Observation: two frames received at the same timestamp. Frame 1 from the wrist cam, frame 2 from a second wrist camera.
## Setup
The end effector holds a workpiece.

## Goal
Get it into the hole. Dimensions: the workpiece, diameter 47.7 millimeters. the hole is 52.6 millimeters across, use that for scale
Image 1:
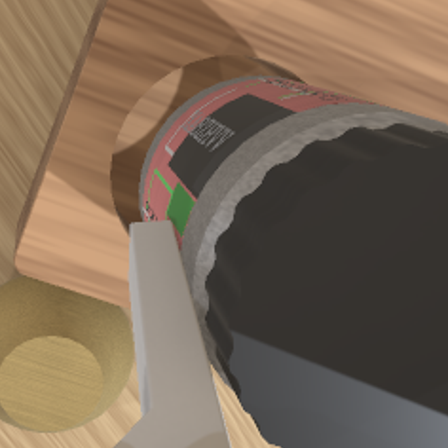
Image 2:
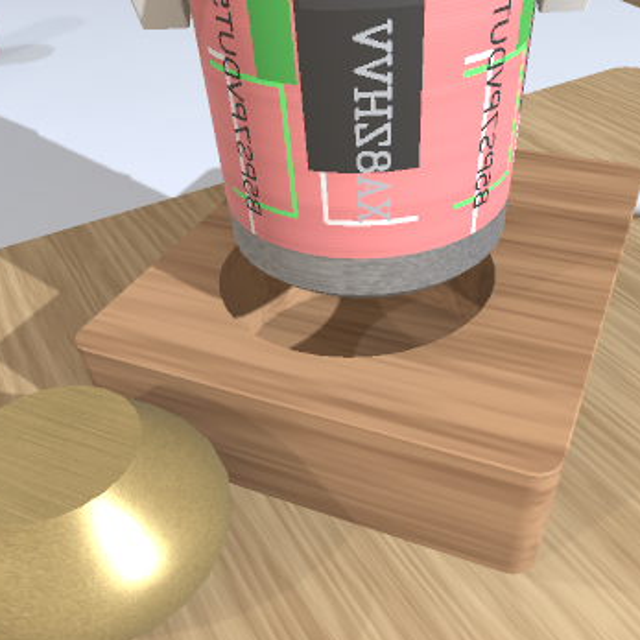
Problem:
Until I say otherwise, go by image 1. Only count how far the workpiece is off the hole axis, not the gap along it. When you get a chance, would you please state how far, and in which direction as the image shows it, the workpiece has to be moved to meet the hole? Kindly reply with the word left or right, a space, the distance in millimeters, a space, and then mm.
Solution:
left 2.5 mm
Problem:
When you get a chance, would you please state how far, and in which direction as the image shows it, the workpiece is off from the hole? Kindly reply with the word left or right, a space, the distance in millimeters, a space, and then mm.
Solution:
right 2.5 mm
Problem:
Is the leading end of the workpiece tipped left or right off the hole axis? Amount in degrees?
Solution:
0 deg
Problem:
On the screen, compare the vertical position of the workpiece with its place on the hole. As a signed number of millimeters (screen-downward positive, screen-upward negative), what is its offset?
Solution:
+0.9 mm
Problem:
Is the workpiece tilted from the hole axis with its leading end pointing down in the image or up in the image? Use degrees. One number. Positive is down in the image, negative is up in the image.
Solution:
0
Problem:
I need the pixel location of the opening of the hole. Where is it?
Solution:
[225, 173]
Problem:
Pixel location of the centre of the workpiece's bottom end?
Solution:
[247, 187]
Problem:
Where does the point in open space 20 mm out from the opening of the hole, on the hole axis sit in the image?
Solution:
[251, 196]
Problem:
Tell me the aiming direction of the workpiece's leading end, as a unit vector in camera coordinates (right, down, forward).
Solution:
[-0.06, -0.30, 0.95]
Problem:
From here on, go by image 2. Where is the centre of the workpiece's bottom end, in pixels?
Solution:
[368, 226]
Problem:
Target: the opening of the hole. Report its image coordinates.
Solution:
[356, 268]
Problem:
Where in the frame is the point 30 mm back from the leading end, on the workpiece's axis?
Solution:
[363, 38]
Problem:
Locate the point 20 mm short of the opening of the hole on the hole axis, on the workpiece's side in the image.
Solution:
[352, 165]
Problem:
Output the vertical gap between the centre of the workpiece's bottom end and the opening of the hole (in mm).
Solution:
9.3 mm
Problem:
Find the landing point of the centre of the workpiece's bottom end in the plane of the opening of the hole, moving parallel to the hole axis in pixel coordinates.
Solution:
[369, 271]
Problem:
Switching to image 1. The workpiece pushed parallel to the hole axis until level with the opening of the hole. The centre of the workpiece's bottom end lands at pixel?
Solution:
[235, 177]
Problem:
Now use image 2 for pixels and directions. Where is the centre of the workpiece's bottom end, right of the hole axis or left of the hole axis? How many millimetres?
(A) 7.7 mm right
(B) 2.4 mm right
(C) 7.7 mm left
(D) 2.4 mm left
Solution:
B
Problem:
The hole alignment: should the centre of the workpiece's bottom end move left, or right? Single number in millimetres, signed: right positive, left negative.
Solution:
-2.4
